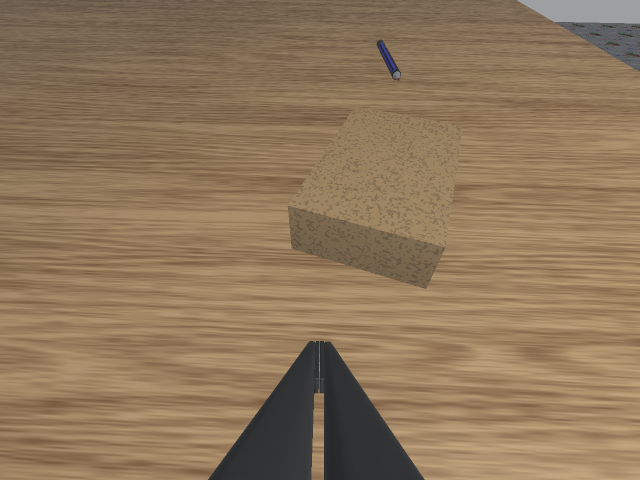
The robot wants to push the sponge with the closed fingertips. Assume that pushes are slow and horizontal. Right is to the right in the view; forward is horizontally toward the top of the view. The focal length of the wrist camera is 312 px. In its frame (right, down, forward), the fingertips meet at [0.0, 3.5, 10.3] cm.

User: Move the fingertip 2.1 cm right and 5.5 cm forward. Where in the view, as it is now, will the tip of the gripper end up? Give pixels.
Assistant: [367, 228]

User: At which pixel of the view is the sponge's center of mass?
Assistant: [384, 182]

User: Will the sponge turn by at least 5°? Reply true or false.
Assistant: false
